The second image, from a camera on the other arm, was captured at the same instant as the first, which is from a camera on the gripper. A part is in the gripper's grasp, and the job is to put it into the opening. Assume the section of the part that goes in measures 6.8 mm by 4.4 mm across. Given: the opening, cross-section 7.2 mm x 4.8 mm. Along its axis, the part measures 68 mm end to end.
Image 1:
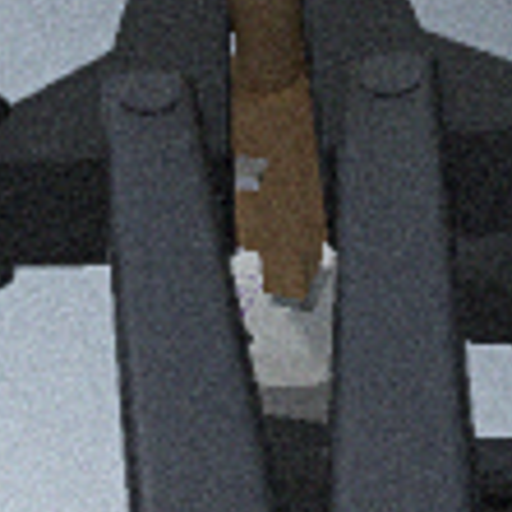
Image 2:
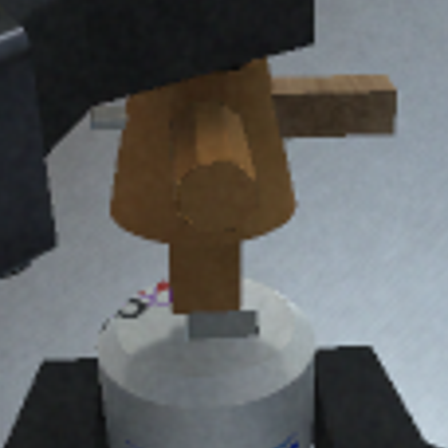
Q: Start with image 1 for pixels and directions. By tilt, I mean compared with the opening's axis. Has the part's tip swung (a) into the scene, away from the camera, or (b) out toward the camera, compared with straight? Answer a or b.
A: b

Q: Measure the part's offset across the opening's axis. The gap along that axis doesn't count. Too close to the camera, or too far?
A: Too close.
